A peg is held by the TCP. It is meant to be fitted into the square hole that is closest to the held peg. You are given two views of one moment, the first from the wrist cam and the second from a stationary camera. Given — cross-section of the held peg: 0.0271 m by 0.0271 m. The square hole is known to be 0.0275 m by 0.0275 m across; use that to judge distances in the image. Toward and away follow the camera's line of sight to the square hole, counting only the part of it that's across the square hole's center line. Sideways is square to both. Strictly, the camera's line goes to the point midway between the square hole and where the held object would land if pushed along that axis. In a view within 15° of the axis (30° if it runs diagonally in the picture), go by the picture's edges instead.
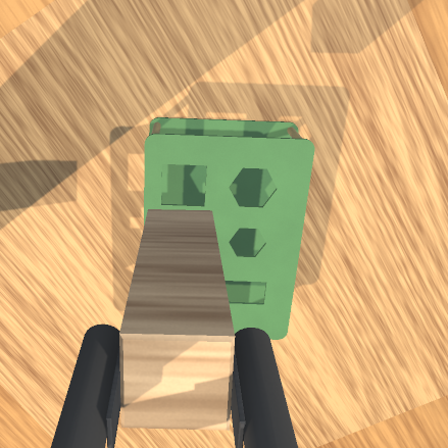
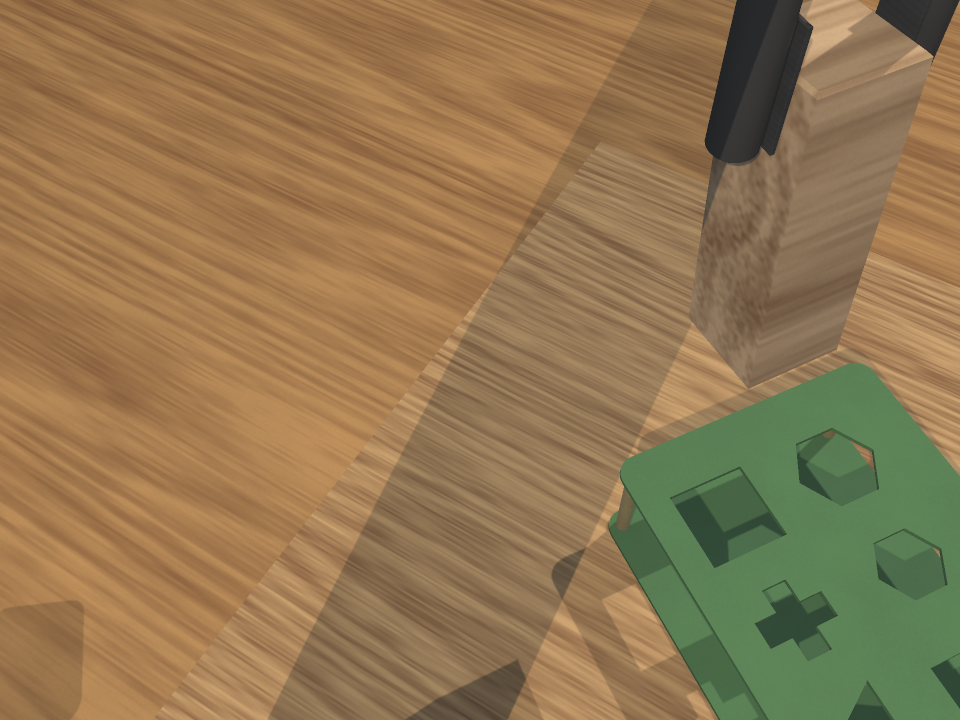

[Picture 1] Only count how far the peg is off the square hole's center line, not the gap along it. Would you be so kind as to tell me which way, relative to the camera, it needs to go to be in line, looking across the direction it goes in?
Away from the camera
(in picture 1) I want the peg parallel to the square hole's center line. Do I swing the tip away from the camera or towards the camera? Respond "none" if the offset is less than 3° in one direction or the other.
towards
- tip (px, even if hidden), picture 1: (179, 238)
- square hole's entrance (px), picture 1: (183, 185)
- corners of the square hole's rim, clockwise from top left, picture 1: (162, 164), (207, 165), (204, 206), (161, 204)
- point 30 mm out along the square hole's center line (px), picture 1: (183, 205)
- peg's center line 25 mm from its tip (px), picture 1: (178, 265)
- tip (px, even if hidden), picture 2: (760, 335)
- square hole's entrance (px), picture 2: (727, 515)
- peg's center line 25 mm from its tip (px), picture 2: (776, 268)
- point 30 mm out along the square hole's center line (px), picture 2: (746, 472)
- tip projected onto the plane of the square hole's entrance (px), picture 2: (703, 490)
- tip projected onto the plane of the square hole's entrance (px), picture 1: (180, 168)
